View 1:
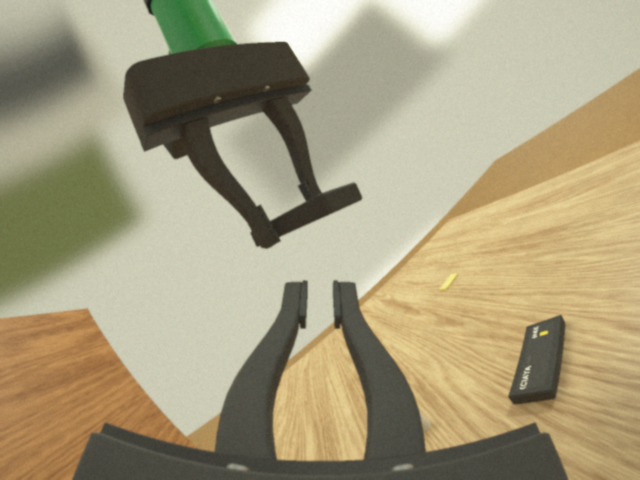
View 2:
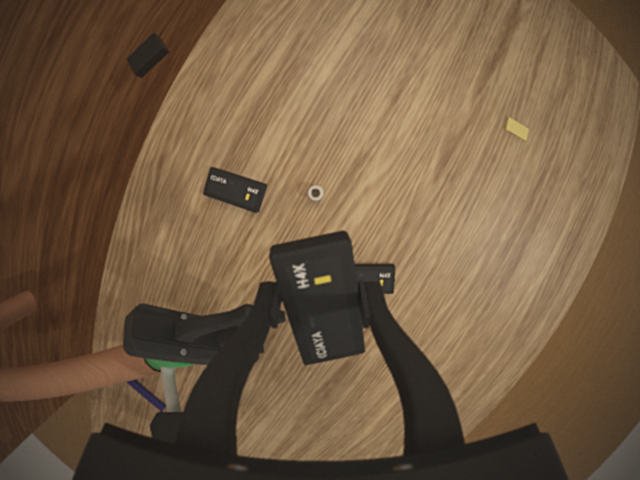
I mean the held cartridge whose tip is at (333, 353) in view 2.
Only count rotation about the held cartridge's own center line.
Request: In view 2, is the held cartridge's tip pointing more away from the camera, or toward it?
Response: Away

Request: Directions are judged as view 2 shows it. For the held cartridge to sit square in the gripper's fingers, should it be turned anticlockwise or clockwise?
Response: Clockwise

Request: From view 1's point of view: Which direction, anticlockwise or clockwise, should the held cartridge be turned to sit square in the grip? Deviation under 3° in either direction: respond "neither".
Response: Anticlockwise

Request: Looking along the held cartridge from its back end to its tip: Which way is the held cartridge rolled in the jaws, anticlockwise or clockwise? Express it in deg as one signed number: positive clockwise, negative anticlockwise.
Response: -7

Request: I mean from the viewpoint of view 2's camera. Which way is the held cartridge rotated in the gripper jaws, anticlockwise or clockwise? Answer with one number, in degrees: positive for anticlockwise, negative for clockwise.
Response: 7
